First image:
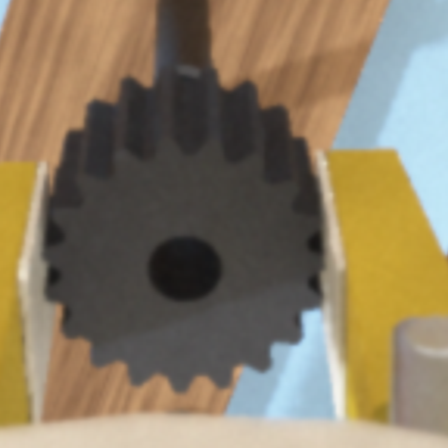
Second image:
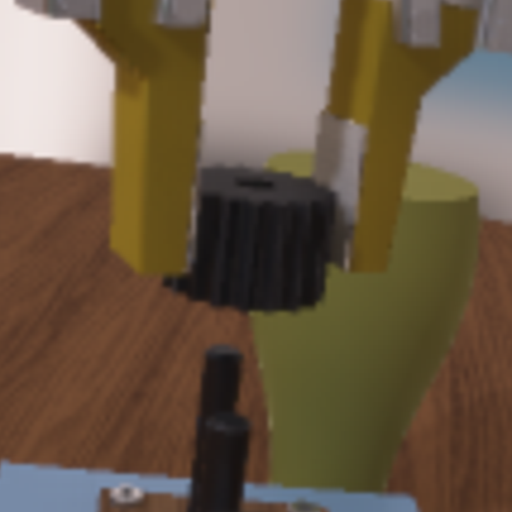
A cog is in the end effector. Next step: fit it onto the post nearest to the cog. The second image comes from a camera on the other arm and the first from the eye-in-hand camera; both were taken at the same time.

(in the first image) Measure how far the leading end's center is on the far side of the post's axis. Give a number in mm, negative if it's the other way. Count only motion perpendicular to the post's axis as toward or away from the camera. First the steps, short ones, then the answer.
The first image: leading end at (184, 185), post at (183, 96)
The second image: leading end at (242, 287), post at (224, 349)
Let g be the gap along the axis, d the offset away from the first image's camera, and s the offset to the right in the first image
s ≈ 0.1 mm
In the first image it looks 8.6 mm out along the axis: 0.39 g + 0.92 d = 8.6
In the second image it looks 9.9 mm out along the axis: 0.94 g - 0.31 d + 0.13 s = 9.9
Solving: g = 11.9 mm, d = 4.3 mm
=> 4.3
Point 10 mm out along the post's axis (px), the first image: (183, 137)
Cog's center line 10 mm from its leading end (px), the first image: (184, 234)
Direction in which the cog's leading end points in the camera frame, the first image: [-0.01, -0.32, 0.95]
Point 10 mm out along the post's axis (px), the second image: (231, 290)
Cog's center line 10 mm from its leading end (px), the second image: (250, 224)
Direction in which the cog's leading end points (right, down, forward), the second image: [-0.11, 0.94, 0.33]
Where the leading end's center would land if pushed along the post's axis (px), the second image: (234, 359)
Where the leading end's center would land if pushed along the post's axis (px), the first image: (184, 134)
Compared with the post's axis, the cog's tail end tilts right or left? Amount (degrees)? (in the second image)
0°
